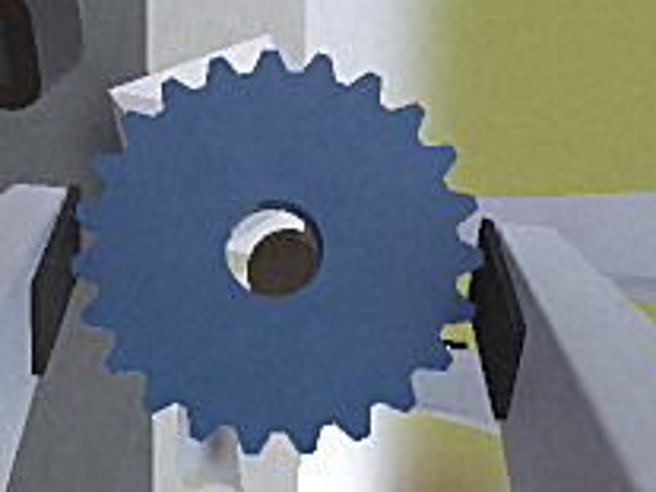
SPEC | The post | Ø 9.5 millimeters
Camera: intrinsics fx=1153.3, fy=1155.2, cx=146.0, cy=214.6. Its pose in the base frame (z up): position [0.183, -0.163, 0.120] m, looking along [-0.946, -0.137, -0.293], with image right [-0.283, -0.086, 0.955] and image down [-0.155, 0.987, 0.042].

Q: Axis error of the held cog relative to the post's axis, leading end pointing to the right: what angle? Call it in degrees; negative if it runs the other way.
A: -11
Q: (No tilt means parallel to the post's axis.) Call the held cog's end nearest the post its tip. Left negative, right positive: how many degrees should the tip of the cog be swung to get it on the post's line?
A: 11°
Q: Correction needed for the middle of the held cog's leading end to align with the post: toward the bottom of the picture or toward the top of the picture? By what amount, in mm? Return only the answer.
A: 1.0 mm down
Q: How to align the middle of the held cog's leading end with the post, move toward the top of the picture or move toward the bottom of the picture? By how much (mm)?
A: 1.0 mm down
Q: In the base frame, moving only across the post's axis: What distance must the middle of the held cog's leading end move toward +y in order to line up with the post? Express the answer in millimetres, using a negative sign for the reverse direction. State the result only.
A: 0.9
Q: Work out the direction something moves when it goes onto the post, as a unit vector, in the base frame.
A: [-1.00, 0.00, -0.02]
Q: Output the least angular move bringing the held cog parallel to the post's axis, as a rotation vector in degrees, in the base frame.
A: [0, 11, 0]
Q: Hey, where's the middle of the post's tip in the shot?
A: (286, 269)
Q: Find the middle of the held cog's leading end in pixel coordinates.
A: (272, 255)
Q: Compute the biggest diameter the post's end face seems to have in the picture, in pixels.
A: 66
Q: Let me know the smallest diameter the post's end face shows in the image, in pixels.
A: 64
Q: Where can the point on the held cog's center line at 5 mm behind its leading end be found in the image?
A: (273, 250)
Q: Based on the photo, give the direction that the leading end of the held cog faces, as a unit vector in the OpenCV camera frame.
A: [0.08, 0.14, 0.99]
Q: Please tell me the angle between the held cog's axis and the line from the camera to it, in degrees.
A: 6
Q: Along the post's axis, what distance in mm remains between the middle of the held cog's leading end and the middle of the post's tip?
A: Can't tell exactly from nearly end-on: about 0 to 12 mm. A look from the side would help.
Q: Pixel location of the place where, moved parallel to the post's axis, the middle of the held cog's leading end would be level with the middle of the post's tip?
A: (278, 260)
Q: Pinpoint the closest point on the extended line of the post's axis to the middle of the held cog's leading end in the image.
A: (280, 264)
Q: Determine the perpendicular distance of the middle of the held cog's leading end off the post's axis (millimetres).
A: 1.4
